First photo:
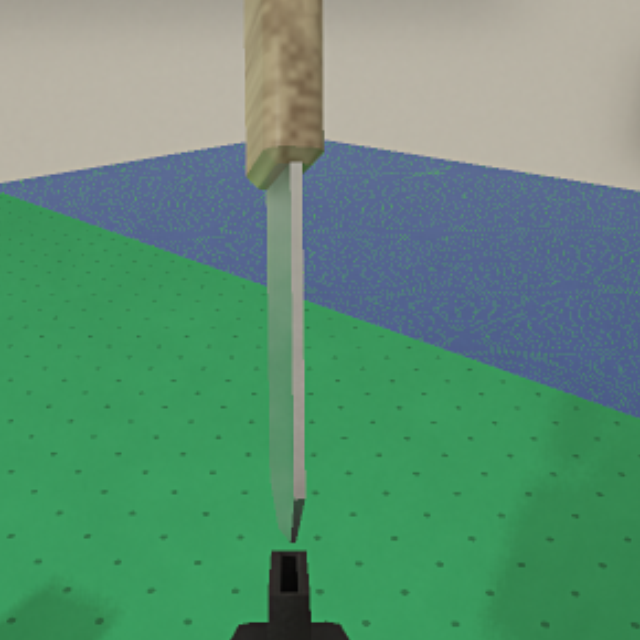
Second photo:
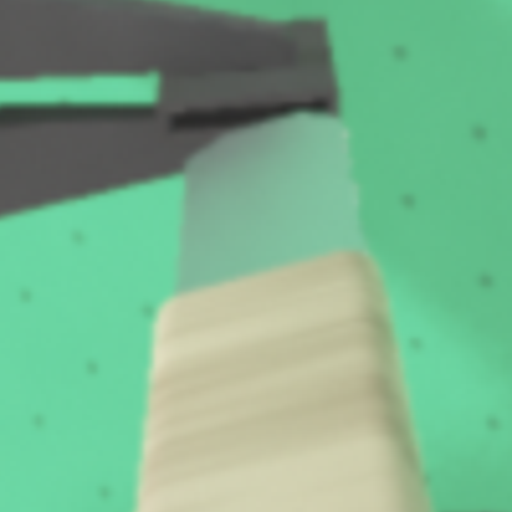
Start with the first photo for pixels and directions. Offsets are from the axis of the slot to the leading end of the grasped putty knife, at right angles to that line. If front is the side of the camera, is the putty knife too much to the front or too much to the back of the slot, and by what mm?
Too much to the back, 2.0 mm.

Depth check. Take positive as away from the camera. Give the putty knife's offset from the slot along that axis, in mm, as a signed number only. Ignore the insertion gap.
+2.0
